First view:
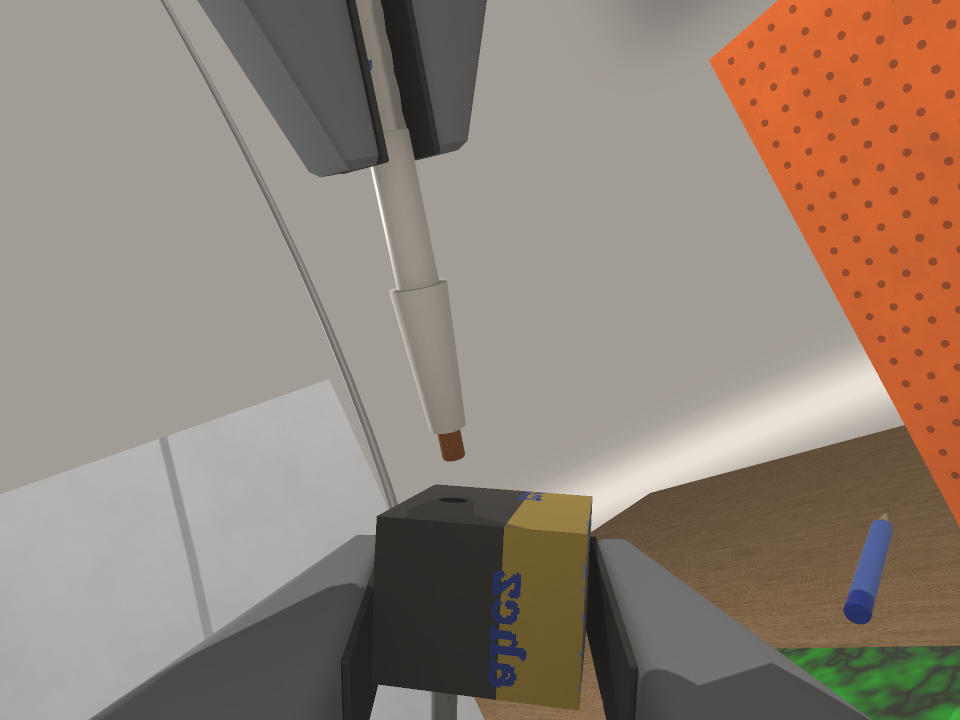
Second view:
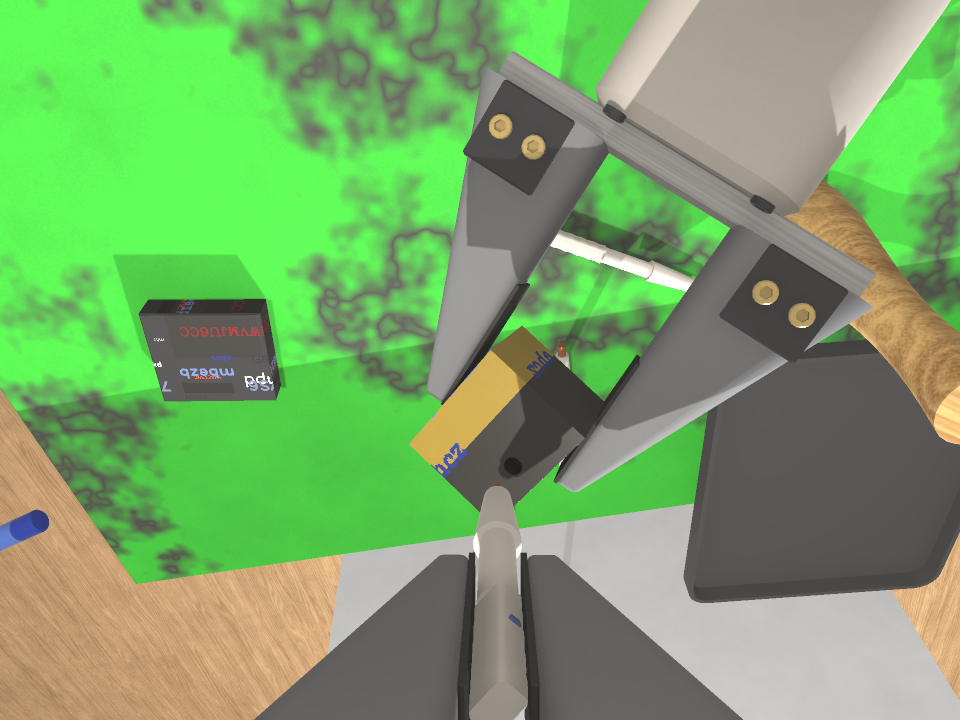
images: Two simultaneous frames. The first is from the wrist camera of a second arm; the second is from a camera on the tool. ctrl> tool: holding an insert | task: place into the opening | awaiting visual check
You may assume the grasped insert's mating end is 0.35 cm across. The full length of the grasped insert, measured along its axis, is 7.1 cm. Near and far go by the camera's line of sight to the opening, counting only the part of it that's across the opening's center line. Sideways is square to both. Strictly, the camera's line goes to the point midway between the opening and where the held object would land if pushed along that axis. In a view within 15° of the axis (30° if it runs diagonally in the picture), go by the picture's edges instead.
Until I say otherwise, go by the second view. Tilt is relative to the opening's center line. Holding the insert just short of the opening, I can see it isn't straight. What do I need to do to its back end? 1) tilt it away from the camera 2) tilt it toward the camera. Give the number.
1
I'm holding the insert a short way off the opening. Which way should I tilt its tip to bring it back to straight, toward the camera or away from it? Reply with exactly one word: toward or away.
toward
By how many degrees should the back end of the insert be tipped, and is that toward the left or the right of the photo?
12°, toward the left.
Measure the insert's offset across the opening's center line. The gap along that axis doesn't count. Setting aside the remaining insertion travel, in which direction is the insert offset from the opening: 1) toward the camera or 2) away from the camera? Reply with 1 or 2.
2
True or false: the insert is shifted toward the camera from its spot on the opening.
False
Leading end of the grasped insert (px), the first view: (454, 456)
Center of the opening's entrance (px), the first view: (453, 500)
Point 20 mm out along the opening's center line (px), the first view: (460, 364)
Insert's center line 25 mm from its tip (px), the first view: (420, 297)
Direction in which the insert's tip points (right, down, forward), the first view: [0.18, 0.95, 0.26]
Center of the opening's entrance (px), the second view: (512, 466)
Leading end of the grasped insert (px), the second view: (497, 490)
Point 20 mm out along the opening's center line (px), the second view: (478, 509)
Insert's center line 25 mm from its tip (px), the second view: (497, 540)
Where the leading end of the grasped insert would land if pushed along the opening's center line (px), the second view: (506, 477)
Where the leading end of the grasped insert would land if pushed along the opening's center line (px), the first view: (452, 496)
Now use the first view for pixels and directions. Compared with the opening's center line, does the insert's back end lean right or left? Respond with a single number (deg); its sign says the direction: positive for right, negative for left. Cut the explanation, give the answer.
-14
